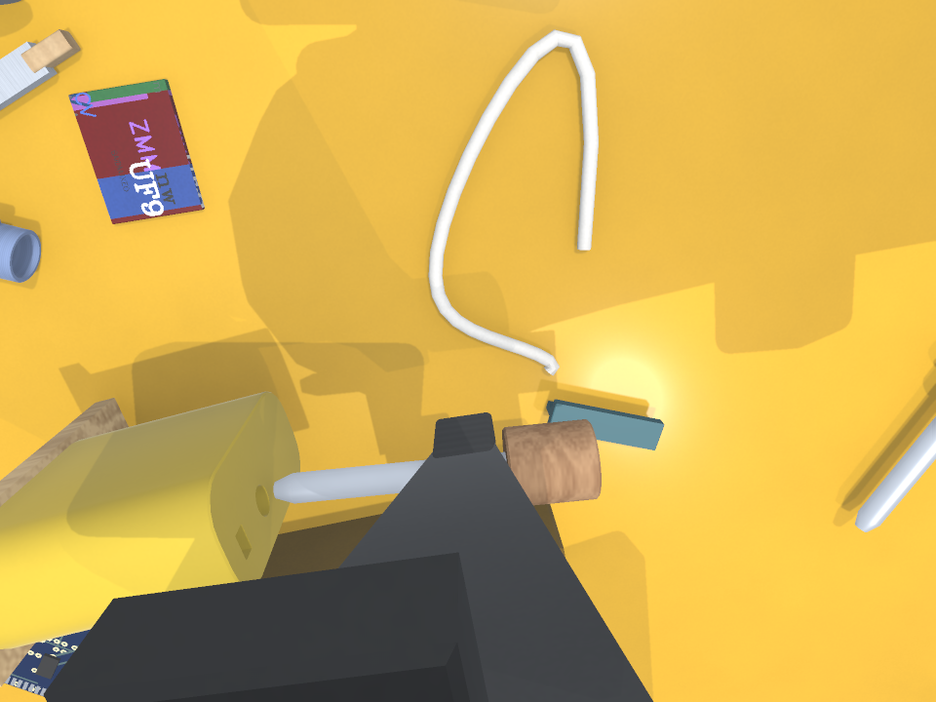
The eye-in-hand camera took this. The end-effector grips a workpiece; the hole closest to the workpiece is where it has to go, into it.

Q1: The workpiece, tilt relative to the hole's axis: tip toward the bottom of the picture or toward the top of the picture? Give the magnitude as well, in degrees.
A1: 8.5° up
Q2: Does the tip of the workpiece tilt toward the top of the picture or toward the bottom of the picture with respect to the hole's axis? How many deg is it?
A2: 8.5° up
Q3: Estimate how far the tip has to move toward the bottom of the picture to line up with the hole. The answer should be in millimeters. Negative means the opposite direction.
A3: 1.6
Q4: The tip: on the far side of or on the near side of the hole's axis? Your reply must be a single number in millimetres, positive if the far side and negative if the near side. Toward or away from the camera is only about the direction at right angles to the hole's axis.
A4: 2.7
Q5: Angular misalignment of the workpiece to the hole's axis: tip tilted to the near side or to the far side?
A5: near side
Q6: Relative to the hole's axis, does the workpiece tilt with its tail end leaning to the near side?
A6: no
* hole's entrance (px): (262, 500)
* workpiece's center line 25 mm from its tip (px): (384, 479)
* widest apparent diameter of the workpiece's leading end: 17 px
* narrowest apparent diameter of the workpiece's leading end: 5 px
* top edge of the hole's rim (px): (259, 484)
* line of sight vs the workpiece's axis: 72.9°
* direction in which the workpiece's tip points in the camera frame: [-1.00, 0.10, -0.01]
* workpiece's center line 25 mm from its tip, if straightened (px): (380, 463)
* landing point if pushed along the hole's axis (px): (266, 492)
